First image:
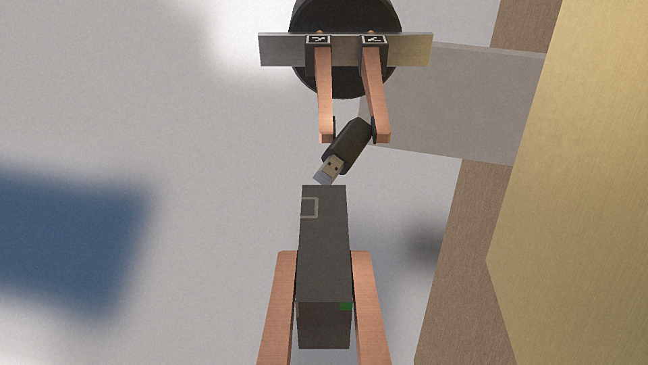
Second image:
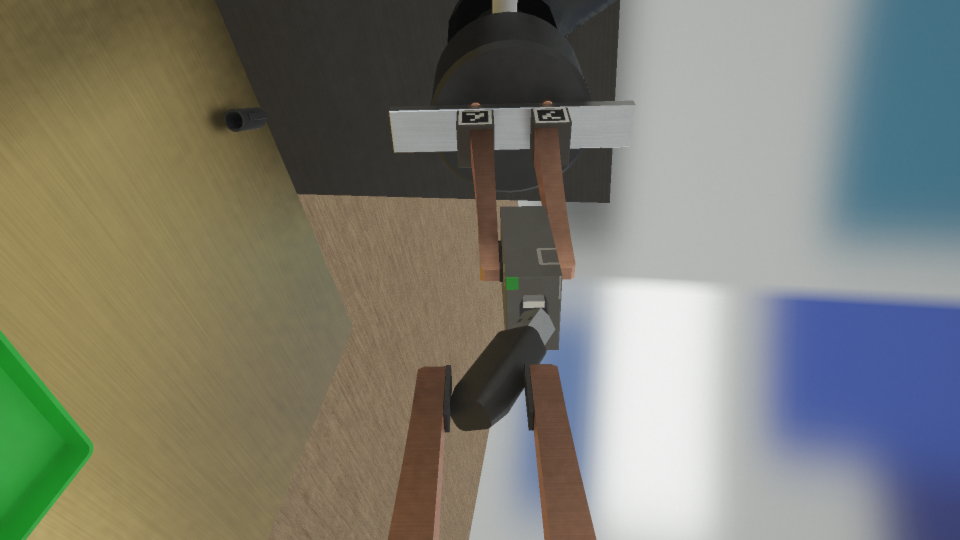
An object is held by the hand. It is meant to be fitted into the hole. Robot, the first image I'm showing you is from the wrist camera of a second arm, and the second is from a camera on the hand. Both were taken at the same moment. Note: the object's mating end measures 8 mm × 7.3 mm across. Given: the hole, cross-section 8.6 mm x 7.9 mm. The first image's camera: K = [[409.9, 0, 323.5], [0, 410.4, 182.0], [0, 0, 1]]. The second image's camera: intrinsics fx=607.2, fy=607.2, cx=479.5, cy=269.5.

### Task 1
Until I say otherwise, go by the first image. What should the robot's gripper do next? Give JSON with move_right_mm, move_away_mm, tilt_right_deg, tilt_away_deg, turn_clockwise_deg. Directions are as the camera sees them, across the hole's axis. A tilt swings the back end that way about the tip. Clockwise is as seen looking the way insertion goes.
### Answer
{"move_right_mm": 0.1, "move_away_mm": 2.8, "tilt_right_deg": -26, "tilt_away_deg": 1, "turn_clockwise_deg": 27}
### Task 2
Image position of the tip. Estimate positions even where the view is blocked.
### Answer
[323, 179]
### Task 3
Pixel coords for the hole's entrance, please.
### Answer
[323, 203]
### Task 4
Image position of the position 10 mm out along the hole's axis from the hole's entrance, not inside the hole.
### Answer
[323, 186]
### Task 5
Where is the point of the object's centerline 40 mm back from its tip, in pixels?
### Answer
[360, 129]
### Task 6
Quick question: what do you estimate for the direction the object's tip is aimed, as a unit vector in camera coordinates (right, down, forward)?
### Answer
[-0.44, 0.60, -0.67]
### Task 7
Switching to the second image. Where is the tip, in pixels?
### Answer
[538, 320]
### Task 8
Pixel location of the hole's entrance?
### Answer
[534, 306]
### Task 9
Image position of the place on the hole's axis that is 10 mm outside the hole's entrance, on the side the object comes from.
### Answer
[537, 325]
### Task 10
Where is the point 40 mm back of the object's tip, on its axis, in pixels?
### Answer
[474, 408]
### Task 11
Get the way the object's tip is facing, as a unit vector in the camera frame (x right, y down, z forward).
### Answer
[0.44, -0.44, 0.79]
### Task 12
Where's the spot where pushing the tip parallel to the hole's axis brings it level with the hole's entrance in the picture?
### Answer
[534, 298]
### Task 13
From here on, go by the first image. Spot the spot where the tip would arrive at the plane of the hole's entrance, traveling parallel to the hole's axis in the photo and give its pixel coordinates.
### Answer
[323, 198]
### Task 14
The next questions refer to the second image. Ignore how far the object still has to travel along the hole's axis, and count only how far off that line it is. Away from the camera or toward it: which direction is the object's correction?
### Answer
Away from the camera.
